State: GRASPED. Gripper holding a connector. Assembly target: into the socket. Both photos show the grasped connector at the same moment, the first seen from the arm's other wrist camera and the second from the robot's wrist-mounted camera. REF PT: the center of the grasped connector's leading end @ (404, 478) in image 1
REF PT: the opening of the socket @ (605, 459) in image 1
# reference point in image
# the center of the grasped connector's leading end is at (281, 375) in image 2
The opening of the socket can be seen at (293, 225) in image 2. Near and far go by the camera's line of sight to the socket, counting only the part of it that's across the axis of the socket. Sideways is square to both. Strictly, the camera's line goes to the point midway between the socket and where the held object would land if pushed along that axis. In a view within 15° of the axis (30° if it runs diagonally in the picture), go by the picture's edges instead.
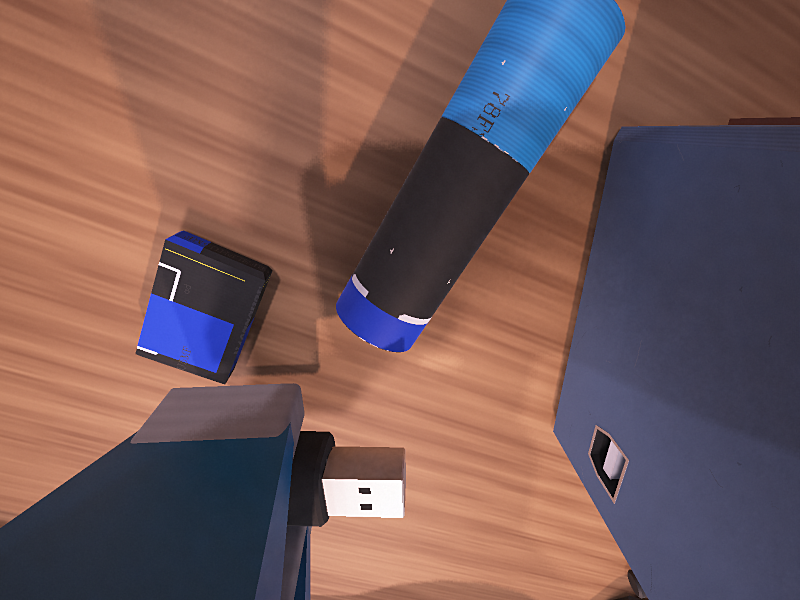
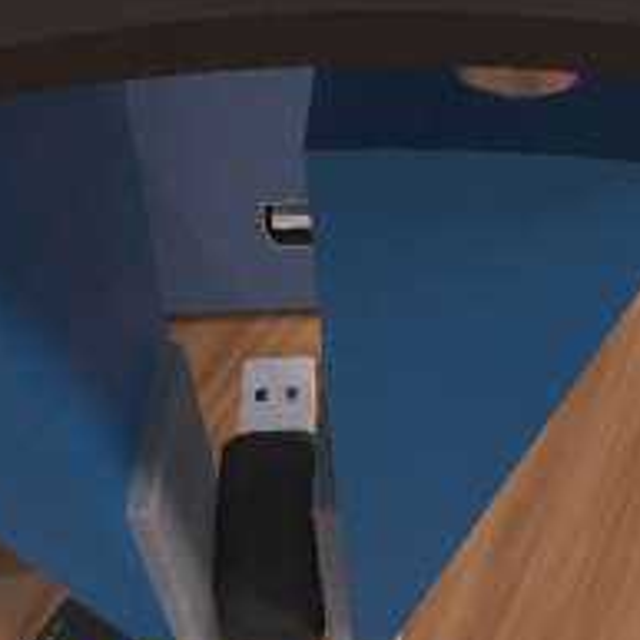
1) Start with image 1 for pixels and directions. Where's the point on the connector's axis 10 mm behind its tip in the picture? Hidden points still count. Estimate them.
(341, 477)

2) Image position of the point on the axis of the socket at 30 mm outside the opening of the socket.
(421, 469)

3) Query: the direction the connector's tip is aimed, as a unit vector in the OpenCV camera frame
[1.00, -0.01, -0.06]

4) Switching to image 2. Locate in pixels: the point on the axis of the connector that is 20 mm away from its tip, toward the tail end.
(275, 517)

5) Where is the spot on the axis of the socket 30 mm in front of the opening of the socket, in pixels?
(277, 366)

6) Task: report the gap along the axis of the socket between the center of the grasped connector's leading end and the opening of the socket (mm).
32.7

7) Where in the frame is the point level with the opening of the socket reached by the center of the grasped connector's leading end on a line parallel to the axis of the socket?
(298, 219)

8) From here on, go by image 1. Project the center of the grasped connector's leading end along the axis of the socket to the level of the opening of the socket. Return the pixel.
(608, 468)

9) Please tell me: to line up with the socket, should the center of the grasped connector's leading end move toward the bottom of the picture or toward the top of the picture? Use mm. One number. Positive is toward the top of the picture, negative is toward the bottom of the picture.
1.3

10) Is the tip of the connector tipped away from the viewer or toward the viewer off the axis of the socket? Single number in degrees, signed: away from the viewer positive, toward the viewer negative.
-5

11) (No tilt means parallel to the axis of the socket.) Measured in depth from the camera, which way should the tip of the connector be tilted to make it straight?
Away from the camera

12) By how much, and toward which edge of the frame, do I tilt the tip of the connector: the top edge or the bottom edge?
4° toward the top edge

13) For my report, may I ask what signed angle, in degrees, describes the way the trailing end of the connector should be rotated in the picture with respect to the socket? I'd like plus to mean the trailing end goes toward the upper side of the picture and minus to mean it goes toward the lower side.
-4°
